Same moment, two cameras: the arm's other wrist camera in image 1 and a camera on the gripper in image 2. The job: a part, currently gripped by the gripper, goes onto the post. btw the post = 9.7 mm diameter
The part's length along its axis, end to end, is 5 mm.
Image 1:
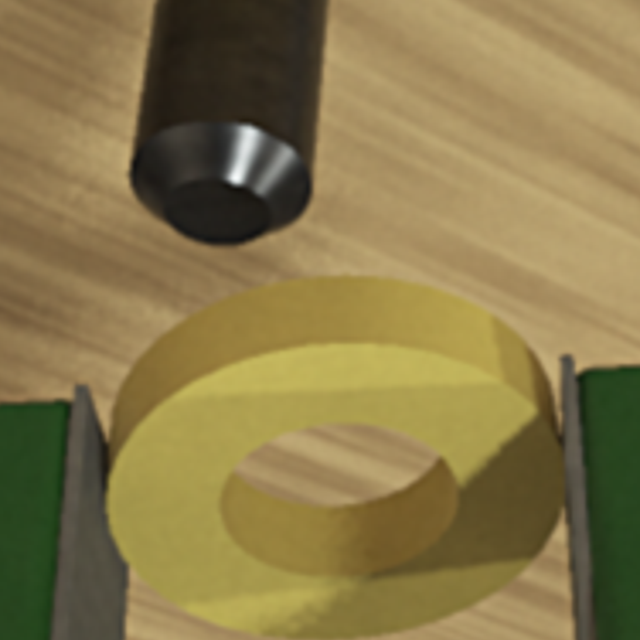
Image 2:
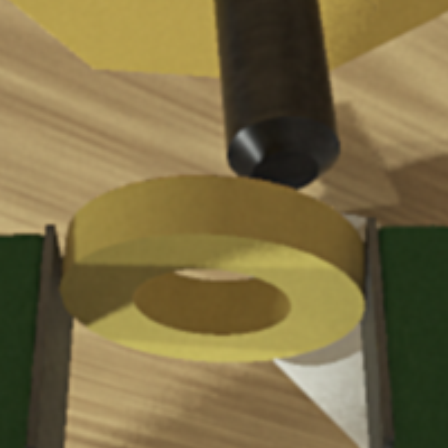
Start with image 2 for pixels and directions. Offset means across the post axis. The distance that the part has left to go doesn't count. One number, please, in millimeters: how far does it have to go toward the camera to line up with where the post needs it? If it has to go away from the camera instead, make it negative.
-5.1 mm
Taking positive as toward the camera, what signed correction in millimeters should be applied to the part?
-5.1 mm
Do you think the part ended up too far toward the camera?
Yes
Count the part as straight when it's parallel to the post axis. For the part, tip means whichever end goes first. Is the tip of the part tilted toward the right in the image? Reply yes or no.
yes
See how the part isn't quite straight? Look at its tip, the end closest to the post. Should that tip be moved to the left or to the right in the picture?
Left
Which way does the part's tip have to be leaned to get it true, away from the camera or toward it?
Away
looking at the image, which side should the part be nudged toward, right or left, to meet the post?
right
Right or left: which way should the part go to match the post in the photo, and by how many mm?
Right, 6.1 mm
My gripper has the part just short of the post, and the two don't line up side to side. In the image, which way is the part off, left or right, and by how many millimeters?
Left, 6.1 mm
